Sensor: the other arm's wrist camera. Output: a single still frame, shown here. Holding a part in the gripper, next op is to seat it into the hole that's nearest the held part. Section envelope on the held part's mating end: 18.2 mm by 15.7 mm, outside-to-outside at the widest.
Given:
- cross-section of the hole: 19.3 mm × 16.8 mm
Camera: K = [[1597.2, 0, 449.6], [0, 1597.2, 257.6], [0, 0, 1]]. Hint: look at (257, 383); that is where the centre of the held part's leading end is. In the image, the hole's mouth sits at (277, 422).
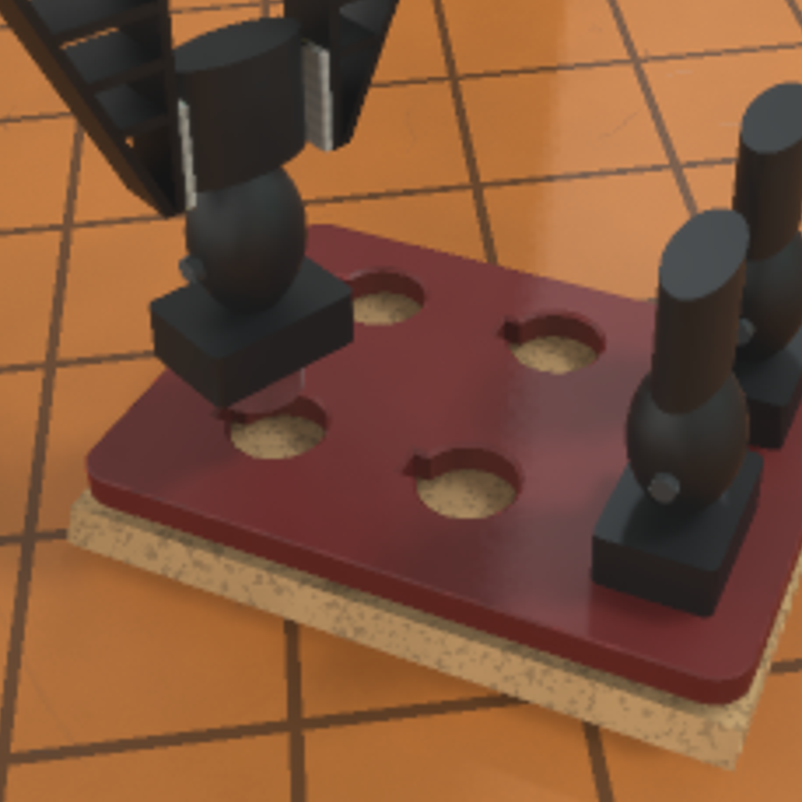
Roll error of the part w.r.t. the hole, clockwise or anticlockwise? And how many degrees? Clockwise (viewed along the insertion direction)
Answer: 24° clockwise
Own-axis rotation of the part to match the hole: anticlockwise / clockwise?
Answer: anticlockwise
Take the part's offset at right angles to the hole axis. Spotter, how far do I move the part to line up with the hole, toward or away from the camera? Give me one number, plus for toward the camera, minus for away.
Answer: -2.6 mm
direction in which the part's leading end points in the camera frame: [-0.01, 0.82, 0.57]
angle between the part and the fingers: 0°
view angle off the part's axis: 51°
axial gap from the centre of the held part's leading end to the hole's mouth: 10.8 mm
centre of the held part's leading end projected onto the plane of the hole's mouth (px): (262, 433)
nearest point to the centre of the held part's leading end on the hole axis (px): (273, 372)
